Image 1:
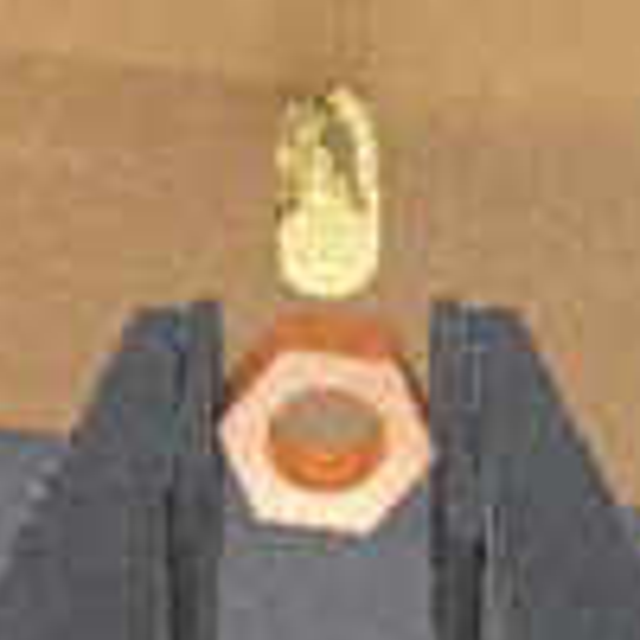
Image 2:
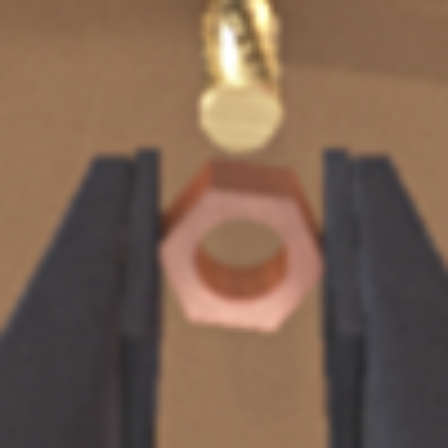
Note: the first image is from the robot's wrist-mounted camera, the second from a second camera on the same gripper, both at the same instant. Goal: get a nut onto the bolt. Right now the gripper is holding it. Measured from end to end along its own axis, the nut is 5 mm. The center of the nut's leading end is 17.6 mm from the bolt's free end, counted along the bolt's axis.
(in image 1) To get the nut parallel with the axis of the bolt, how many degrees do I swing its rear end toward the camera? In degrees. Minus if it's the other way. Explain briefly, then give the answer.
Leading end at [326, 395]
10 mm back along its center line: [326, 488]
If it were straight, that would be at [326, 488]
The difference has a component of 0.0 px toward the camera
At about 17.87 px/mm, that's 0.0 / 17.87 = 0.0 mm
Its rear end leans asin(0.0 / 10) = 0° that way
So: 0
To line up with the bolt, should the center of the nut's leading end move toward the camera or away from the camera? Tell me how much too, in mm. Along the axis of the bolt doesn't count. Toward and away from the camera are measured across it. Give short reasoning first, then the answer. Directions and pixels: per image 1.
Image 1: leading end at [326, 395], bolt at [328, 252]
Image 2: leading end at [241, 225], bolt at [240, 117]
Let g be the gap along the axis, d the offset away from image 1's camera, and s the offset to the right in image 1
s ≈ -0.1 mm
In image 1 it looks 7.4 mm out along the axis: 0.41 g + 0.91 d = 7.4
In image 2 it looks 7.2 mm out along the axis: 0.42 g - 0.91 d = 7.2
Solving: g = 17.6 mm, d = 0.2 mm
So: toward, 0.2 mm
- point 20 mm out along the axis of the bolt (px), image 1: [328, 415]
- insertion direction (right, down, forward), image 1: [0.00, -0.47, 0.88]
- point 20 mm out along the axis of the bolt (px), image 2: [240, 243]
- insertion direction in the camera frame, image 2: [0.00, -0.47, 0.88]
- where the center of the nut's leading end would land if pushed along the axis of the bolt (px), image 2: [241, 115]
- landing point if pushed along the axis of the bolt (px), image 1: [326, 254]
